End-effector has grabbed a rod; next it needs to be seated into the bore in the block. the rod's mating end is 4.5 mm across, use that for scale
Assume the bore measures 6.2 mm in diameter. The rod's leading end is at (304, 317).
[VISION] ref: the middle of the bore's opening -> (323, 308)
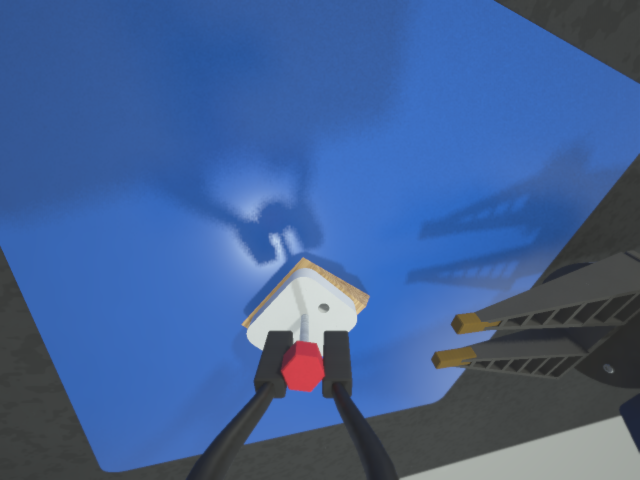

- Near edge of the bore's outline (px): (324, 303)
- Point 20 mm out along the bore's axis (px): (323, 332)
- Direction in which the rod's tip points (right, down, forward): [-0.09, -0.15, 0.99]
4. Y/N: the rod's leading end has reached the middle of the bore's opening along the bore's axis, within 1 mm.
Yes
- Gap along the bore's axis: 0.6 mm
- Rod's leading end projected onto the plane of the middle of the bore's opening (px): (305, 316)
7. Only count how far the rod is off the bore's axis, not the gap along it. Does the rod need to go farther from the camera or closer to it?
Closer to the camera, by 6.1 mm.
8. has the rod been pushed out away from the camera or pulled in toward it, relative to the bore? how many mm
pushed out away from the camera, 6.1 mm
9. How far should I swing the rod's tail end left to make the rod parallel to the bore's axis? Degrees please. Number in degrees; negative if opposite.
3
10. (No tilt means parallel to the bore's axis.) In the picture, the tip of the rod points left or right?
left
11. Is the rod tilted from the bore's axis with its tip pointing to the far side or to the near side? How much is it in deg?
Far side, 12 degrees
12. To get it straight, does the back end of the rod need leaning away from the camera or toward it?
Away from the camera
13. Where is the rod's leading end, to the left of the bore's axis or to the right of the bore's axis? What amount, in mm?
Left, 10.0 mm
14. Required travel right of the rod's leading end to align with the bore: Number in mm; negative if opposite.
10.0
